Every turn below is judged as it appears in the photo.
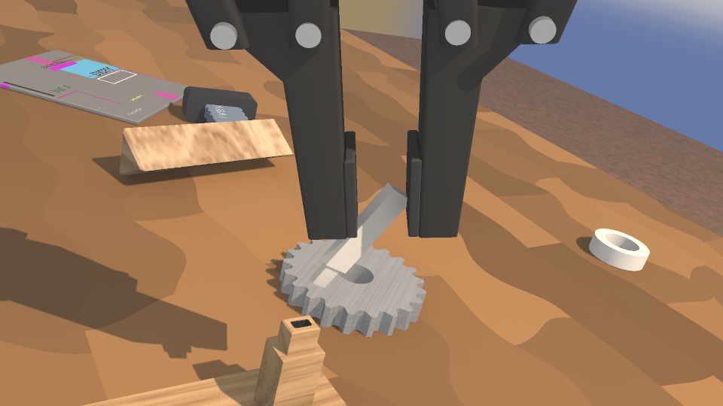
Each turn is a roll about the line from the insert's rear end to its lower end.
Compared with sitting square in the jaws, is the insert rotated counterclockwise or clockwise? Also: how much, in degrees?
Counterclockwise, 33°
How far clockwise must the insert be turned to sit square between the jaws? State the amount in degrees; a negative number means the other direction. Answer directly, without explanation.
33
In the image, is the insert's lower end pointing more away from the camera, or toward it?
Away
